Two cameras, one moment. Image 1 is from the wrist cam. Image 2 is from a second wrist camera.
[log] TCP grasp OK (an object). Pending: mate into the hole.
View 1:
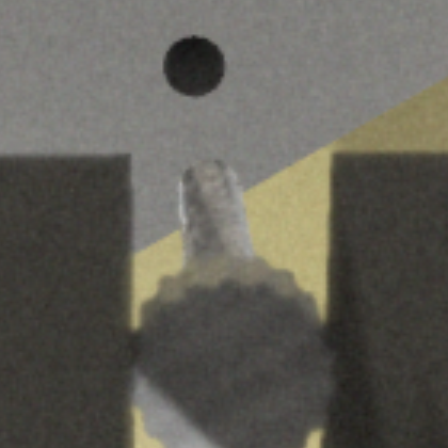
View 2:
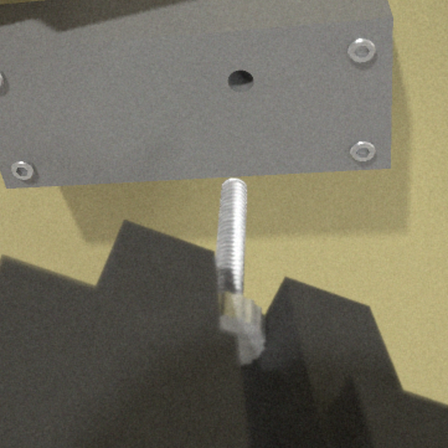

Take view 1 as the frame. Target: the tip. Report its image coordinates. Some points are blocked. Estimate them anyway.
[209, 188]
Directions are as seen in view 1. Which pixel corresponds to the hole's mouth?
[194, 66]
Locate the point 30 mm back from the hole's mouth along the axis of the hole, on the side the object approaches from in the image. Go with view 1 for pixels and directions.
[209, 184]
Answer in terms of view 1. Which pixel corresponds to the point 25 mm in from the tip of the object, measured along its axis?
[229, 349]
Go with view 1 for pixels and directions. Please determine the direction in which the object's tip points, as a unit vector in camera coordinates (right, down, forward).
[-0.01, -0.09, 1.00]
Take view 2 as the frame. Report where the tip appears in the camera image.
[234, 187]
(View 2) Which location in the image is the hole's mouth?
[240, 81]
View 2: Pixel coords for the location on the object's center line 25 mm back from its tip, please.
[226, 319]
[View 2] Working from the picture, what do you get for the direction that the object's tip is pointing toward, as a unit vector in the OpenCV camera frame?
[0.08, -0.56, 0.82]
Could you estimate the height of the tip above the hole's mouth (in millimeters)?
30.6 mm
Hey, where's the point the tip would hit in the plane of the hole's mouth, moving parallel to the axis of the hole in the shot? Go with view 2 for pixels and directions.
[241, 80]
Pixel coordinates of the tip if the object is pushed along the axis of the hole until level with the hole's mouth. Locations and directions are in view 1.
[193, 67]
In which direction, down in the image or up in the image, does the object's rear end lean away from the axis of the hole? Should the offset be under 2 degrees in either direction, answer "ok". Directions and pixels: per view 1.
ok
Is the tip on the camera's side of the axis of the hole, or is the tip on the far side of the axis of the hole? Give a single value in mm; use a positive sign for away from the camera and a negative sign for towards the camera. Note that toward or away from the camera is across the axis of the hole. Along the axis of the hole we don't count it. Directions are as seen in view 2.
-0.1
